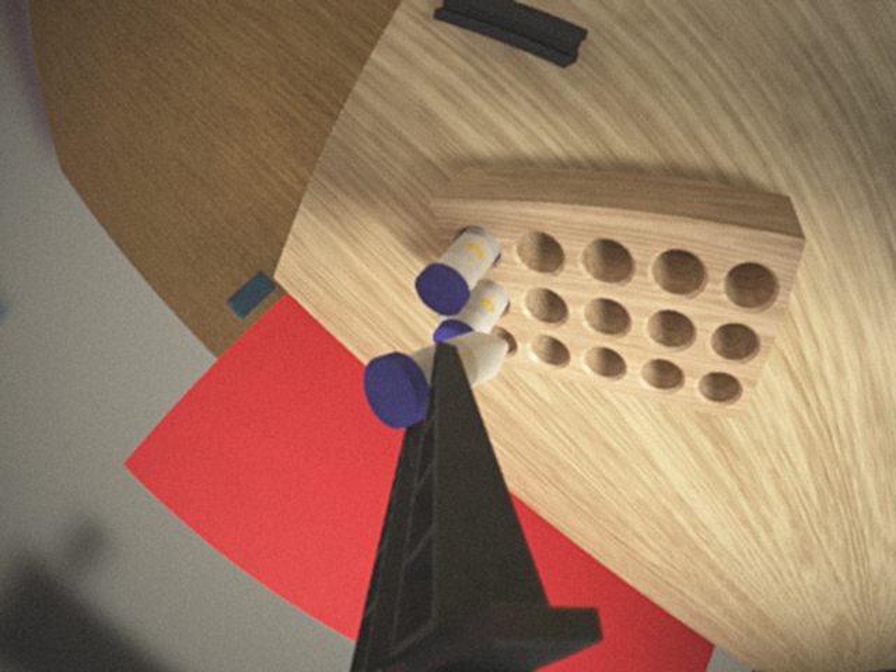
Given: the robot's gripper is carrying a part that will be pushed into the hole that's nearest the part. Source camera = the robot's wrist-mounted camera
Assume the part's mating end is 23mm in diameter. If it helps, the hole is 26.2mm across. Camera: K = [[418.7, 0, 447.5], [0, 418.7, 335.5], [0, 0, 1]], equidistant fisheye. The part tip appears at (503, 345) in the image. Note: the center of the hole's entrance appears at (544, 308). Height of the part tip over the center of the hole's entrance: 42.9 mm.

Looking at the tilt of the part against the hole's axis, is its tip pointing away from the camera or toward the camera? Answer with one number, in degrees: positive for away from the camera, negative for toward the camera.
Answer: 23
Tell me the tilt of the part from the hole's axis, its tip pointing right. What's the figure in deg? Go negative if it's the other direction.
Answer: 19
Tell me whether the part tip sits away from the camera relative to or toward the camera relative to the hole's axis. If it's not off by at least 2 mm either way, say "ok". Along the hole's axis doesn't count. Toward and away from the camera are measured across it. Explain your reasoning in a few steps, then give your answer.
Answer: Tip at (503, 345), hole at (544, 308)
Gap along the axis ≈ 42.9 mm
Pushed straight in, it lands at (534, 294)
Its miss has a component of 7.3 px toward the camera
Scale that way ≈ 1.26 px/mm
Offset = 7.3 / 1.26 = 5.8 mm
Final answer: Toward
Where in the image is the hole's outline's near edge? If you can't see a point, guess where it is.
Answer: (552, 293)
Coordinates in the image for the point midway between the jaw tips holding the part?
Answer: (433, 372)
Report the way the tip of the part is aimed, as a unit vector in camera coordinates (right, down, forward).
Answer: [0.63, -0.20, 0.75]
